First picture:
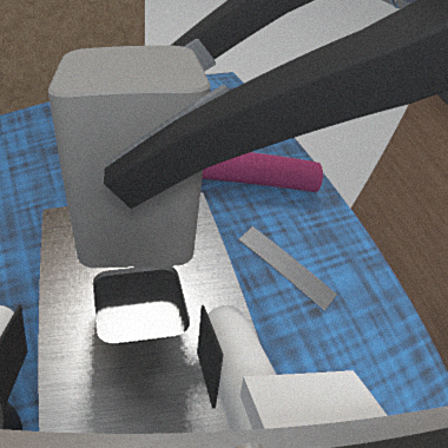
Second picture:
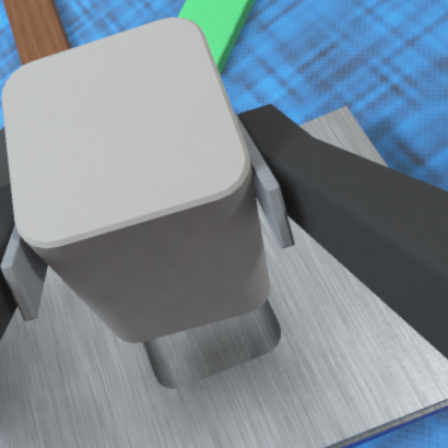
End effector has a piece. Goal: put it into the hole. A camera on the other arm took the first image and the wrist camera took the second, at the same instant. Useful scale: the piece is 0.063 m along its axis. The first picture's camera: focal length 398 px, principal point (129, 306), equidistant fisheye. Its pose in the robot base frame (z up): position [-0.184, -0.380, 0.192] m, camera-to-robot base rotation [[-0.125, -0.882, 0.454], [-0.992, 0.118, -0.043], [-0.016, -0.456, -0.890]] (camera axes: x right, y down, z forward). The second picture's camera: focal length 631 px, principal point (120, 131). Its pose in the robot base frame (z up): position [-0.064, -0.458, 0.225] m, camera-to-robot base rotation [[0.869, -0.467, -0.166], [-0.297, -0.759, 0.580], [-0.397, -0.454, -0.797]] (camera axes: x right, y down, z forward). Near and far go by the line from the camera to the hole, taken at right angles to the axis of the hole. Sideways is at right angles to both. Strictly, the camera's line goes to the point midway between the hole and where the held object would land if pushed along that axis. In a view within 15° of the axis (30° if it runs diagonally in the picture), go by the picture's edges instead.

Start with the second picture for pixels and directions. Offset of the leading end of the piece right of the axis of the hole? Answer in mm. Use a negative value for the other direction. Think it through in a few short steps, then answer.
Tip at (175, 251), hole at (198, 306)
Gap along the axis ≈ 43.5 mm
Pushed straight in, it lands at (199, 302)
Its miss has a component of 2.4 px right
Scale that way ≈ 3.19 px/mm
Offset = 2.4 / 3.19 = 0.8 mm
So: 0.8
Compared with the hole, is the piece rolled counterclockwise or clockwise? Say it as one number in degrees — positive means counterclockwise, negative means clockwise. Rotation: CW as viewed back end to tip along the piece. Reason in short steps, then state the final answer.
Across its tip, its midline runs from (103, 272) to (249, 230)
Matched to the hole, that would run from (105, 280) to (246, 222)
So it's rolled about 7° clockwise
So: -7
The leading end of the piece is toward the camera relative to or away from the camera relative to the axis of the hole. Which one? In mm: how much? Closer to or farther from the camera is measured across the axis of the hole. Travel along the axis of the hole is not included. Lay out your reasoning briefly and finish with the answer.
The second picture: tip at (175, 251), hole at (198, 306)
The first picture: tip at (134, 228), hole at (139, 300)
Let g be the gap along the axis, d the offset away from the second picture's camera, and s the offset to the right in the second picture
s ≈ 0.7 mm
In the second picture it looks 14.7 mm out along the axis: 0.32 g + 0.95 d - 0.01 s = 14.7
In the first picture it looks 26.9 mm out along the axis: 0.61 g - 0.14 d + 0.78 s = 26.9
Solving: g = 43.4 mm, d = 0.9 mm
So: away, 0.9 mm
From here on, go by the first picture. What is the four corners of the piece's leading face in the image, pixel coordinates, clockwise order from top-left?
(86, 198), (182, 195), (193, 265), (78, 268)
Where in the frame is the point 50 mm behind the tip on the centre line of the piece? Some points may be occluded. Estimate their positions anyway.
(130, 103)
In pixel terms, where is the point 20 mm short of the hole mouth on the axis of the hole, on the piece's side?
(138, 271)
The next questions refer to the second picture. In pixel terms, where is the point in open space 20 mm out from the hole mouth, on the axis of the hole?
(188, 285)
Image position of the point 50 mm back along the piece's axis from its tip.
(129, 155)
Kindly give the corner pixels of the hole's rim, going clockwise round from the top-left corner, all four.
(118, 272), (233, 225), (289, 344), (160, 396)
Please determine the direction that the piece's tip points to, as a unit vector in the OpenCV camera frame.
[0.25, 0.53, 0.81]
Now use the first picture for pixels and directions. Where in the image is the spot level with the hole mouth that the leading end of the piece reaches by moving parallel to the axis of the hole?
(137, 299)
